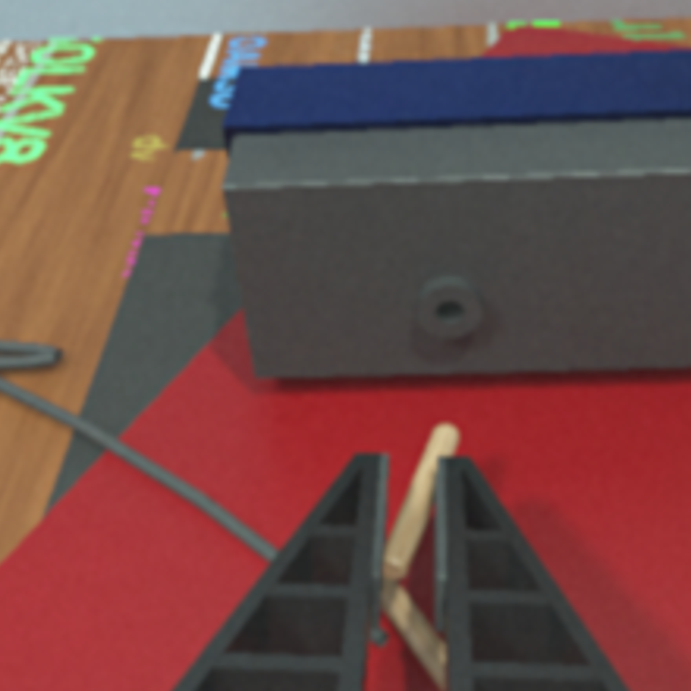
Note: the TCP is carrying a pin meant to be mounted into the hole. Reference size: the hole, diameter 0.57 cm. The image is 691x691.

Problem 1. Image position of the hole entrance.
(449, 312)

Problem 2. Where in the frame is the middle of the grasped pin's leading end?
(447, 434)

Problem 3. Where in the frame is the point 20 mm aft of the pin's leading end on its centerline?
(420, 499)

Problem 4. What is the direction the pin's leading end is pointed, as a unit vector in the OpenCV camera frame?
[0.27, -0.55, 0.79]

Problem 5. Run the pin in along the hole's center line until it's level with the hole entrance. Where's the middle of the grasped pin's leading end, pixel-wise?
(445, 355)

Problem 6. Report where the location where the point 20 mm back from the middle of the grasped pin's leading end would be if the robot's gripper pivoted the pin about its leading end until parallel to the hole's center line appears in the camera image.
(449, 512)

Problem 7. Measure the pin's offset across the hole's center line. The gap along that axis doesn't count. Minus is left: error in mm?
-1.2 mm

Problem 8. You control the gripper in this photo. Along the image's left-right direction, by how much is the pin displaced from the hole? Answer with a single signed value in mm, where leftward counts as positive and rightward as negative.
+1.2 mm

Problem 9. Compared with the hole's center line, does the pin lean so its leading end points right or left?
Right

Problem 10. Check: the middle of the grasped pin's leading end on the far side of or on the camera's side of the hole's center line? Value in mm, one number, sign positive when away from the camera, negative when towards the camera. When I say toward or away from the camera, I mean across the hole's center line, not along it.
10.8

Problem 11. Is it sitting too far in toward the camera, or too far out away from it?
Too far out away from it

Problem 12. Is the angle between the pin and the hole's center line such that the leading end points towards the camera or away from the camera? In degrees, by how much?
8° away

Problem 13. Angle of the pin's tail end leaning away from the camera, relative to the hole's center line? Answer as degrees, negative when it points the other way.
-8

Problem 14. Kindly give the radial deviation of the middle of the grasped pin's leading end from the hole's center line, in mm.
10.9
